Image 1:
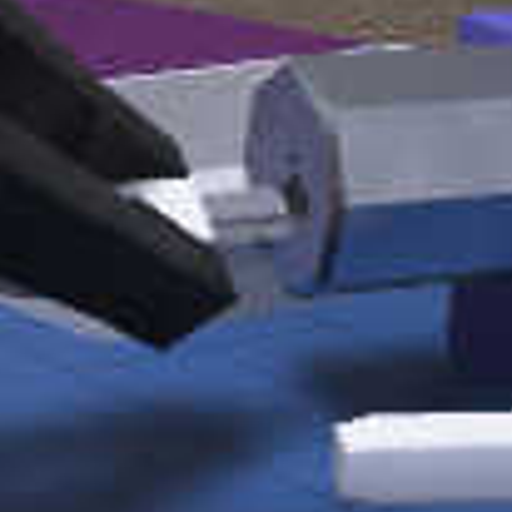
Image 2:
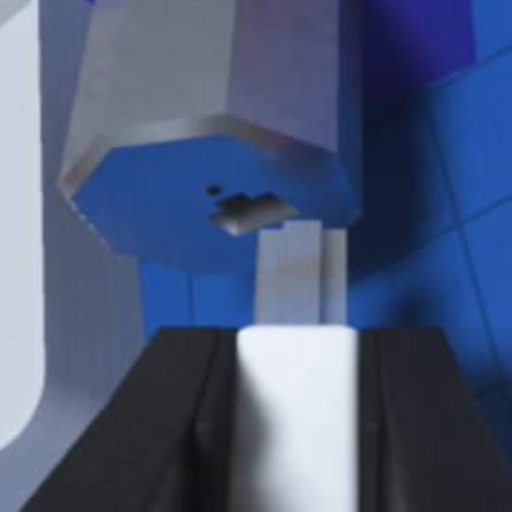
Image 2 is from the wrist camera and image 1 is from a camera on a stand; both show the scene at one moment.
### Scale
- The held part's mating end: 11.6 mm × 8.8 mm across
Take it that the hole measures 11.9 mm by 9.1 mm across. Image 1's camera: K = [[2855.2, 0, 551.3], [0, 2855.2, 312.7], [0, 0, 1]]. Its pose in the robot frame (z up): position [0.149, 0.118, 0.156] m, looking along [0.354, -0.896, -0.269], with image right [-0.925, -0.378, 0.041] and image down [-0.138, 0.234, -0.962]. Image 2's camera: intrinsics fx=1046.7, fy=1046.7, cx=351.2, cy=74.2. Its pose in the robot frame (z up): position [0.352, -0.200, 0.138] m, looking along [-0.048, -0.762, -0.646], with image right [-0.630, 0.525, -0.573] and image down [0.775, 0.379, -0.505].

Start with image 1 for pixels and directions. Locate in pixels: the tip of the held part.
(279, 223)
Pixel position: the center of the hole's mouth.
(295, 205)
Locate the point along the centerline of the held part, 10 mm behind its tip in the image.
(224, 228)
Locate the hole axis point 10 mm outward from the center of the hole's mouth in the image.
(241, 210)
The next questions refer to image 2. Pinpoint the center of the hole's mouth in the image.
(252, 214)
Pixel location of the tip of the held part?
(303, 240)
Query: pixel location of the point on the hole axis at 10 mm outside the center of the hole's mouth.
(248, 277)
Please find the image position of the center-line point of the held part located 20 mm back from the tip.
(299, 382)
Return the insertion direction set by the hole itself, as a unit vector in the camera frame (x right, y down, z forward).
[0.00, -0.79, 0.62]
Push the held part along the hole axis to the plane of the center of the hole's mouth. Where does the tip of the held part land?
(305, 196)
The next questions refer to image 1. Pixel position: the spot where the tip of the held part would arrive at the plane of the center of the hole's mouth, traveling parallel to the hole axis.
(316, 220)
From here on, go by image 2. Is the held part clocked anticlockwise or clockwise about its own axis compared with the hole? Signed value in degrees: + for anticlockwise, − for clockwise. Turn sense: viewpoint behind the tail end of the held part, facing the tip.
-35
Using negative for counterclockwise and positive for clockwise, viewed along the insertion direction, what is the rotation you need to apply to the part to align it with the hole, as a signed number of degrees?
-35°
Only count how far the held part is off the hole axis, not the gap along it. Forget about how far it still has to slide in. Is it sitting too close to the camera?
Yes
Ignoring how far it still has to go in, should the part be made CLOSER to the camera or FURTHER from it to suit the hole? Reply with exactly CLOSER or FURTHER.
FURTHER
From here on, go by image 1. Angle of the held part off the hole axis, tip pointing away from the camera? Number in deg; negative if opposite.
0
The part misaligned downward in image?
Yes
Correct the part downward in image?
No
